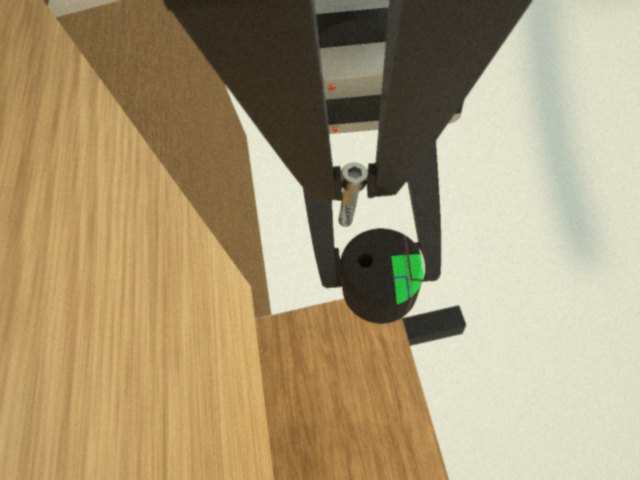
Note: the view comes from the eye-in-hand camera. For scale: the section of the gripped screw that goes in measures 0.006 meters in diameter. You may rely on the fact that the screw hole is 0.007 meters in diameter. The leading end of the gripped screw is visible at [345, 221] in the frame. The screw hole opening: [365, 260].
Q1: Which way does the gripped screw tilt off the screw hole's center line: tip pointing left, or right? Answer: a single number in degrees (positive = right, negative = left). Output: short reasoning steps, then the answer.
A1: Tip at [345, 221]
30 mm back along its center line: [353, 178]
If it were straight, that would be at [342, 178]
The difference has a component of 11.8 px right
At about 2.94 px/mm, that's 11.8 / 2.94 = 4.0 mm
Its rear end leans asin(4.0 / 30) = 8° that way, so its tip points left
Final answer: -8
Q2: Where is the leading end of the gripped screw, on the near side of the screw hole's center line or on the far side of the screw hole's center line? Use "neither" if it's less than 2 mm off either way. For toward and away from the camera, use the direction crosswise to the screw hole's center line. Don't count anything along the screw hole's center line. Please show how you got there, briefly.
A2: Tip at [345, 221], screw hole at [365, 260]
Gap along the axis ≈ 26.4 mm
Pushed straight in, it lands at [347, 249]
Its miss has a component of 11.8 px to the far side
Scale that way ≈ 2.03 px/mm
Offset = 11.8 / 2.03 = 5.8 mm
Final answer: Far side
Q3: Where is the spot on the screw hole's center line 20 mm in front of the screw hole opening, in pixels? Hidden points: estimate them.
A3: [365, 240]
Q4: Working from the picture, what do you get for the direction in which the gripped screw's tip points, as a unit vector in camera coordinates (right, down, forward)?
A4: [-0.05, 0.46, 0.89]
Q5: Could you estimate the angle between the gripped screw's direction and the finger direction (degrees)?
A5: 15
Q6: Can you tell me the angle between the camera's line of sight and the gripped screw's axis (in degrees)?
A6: 30
